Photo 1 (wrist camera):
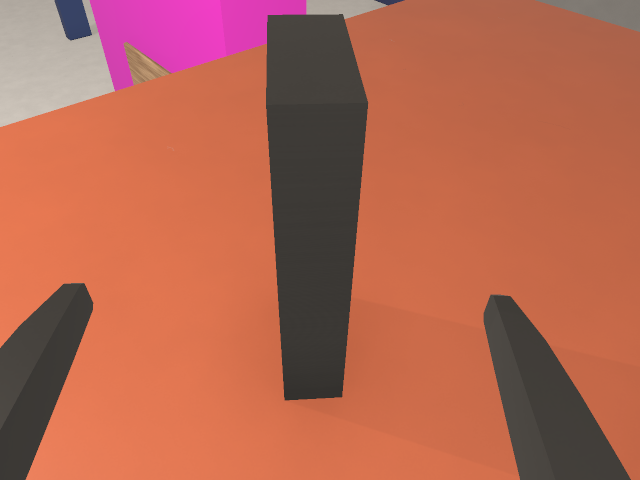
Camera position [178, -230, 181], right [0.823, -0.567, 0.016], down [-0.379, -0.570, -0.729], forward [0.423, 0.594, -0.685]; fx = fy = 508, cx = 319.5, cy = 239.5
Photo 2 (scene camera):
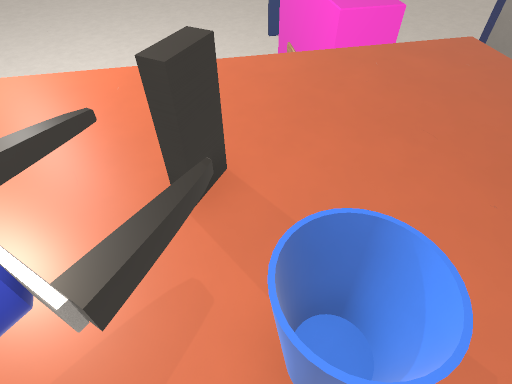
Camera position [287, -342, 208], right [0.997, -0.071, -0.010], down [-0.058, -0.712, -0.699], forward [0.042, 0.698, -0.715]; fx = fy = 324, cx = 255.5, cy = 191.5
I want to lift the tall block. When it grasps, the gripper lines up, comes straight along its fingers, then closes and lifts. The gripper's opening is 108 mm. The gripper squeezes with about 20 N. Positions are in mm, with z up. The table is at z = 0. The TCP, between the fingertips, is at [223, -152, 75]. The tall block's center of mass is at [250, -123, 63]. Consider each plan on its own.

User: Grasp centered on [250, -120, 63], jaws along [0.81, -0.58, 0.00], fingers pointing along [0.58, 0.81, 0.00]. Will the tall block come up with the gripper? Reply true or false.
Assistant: true

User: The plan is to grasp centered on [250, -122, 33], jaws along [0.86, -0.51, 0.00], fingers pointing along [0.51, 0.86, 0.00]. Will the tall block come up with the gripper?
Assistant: Yes

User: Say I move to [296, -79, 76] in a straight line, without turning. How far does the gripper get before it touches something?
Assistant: All the way

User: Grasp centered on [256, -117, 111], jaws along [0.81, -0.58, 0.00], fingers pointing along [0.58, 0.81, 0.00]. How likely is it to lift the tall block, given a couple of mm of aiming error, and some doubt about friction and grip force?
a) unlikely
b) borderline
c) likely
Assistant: c
